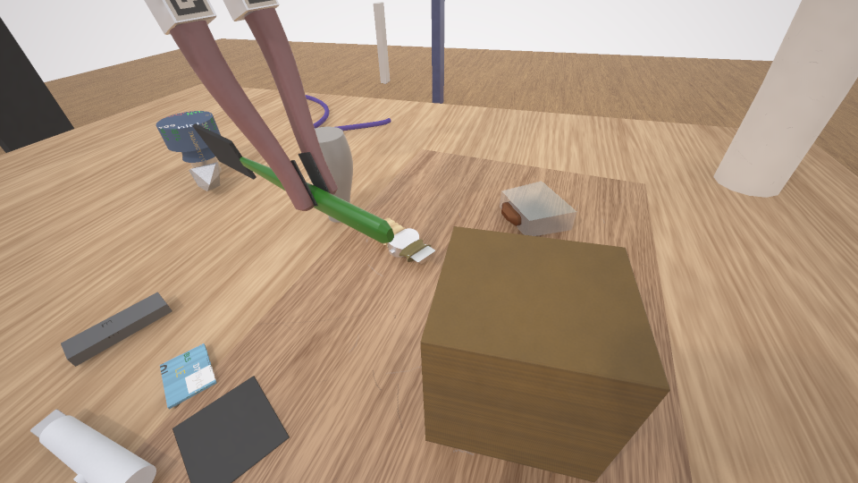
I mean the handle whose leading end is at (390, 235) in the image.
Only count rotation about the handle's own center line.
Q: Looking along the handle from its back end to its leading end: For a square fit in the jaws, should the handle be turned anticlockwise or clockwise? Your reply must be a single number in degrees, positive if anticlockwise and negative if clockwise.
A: 13
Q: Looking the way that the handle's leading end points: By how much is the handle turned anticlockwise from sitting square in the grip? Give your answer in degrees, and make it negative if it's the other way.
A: -13
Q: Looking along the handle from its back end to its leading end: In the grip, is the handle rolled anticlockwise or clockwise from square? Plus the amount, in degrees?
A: 13° clockwise
